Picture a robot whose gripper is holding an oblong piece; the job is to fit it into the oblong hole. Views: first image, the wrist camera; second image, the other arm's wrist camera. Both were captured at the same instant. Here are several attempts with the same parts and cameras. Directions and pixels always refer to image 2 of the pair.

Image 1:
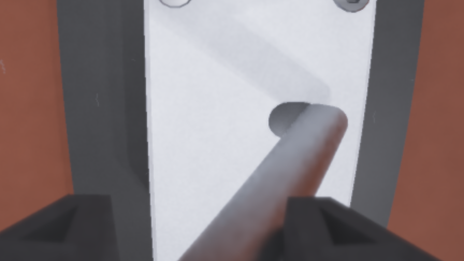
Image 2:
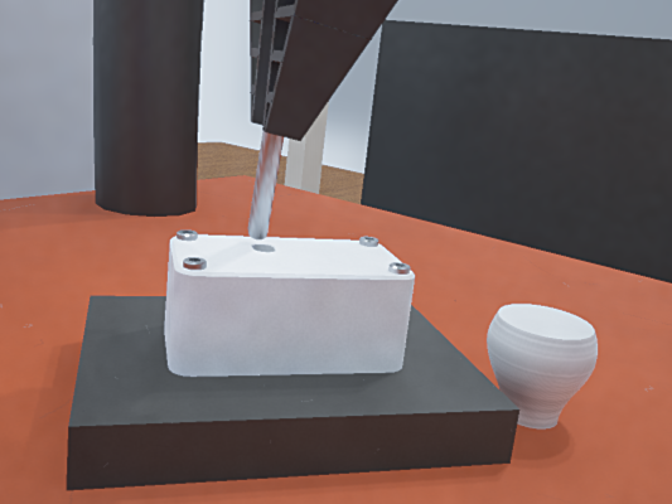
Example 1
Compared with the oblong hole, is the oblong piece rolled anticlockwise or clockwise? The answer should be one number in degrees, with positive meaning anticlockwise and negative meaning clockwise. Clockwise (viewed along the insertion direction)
0.0
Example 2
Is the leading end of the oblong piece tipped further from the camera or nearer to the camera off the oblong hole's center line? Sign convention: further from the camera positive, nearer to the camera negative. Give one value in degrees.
+25.1
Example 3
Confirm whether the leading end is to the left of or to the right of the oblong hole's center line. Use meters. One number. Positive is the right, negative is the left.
-0.0026
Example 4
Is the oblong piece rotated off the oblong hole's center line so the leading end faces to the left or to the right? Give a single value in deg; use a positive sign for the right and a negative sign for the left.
-3.4
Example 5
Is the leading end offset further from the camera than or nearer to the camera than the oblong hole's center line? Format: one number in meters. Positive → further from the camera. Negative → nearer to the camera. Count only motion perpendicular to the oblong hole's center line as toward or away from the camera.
+0.0040
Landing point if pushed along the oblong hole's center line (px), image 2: [256, 243]
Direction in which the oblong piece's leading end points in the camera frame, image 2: [-0.19, 0.78, 0.59]

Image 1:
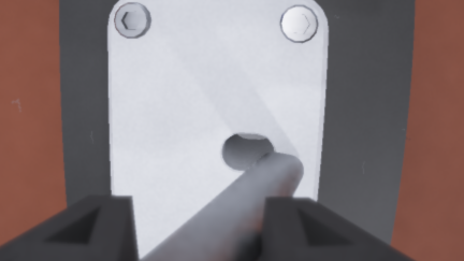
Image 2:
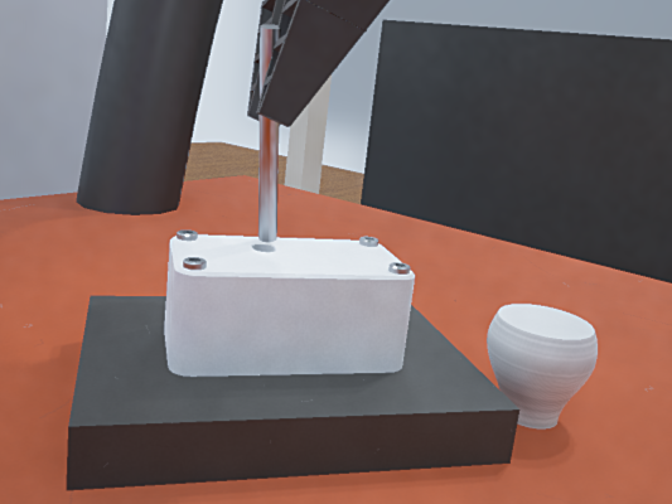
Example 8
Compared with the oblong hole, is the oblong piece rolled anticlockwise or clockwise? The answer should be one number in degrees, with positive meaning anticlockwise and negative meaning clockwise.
-4.8
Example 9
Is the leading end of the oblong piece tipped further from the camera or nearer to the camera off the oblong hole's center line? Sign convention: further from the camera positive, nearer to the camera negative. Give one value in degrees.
+10.5
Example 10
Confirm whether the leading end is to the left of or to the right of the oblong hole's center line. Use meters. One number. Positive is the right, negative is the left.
+0.0009
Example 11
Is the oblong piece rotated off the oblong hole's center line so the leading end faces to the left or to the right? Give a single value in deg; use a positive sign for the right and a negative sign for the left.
+4.1
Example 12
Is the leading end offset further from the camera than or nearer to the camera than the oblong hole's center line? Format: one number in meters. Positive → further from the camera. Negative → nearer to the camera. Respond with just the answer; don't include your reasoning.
+0.0066
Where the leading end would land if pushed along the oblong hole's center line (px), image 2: [266, 242]
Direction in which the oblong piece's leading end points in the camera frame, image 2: [-0.05, 0.92, 0.38]

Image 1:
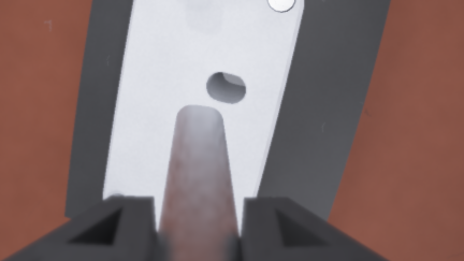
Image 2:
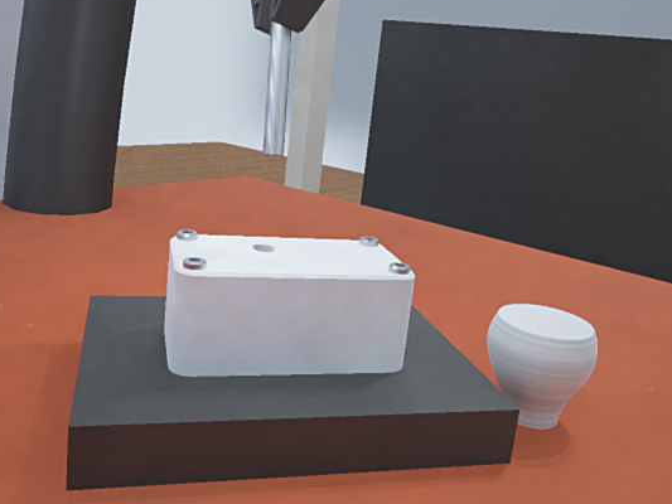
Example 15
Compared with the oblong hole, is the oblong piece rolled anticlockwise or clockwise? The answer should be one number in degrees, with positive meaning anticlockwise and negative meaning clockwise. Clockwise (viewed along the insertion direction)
+3.3
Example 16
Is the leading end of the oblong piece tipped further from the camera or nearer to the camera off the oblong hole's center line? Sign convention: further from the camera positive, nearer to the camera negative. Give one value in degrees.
-12.4
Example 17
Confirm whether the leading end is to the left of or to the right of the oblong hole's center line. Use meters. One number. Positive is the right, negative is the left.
+0.0002
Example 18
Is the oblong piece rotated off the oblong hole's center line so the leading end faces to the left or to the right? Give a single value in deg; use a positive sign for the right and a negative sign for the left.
+1.7
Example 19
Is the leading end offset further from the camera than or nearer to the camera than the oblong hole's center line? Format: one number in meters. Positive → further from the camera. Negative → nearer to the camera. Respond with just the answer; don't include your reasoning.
+0.0003
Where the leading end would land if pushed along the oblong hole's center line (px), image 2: [264, 247]
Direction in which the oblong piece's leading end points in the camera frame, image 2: [-0.06, 1.00, -0.01]

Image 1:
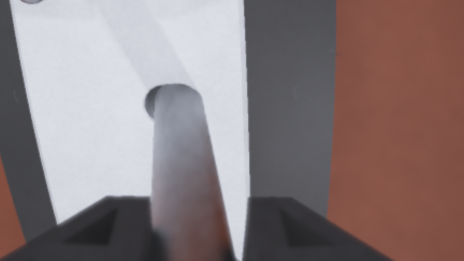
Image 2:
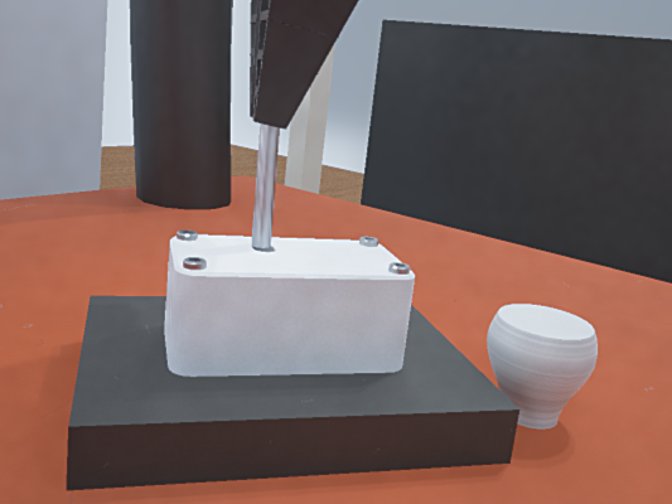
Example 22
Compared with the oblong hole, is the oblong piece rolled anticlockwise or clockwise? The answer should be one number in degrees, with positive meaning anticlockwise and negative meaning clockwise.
-20.3
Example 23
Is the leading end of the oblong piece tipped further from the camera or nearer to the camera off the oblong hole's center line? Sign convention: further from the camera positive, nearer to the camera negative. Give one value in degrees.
-3.7
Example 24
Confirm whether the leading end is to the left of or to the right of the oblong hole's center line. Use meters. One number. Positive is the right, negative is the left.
-0.0009
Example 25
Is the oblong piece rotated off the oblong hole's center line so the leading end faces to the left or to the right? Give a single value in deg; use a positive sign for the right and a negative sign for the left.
+0.9
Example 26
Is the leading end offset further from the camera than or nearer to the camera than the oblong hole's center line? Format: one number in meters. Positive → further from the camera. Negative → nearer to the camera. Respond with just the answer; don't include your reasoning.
+0.0013
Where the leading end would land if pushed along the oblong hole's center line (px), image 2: [261, 246]
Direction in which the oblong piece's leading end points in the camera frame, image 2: [-0.09, 0.99, 0.14]
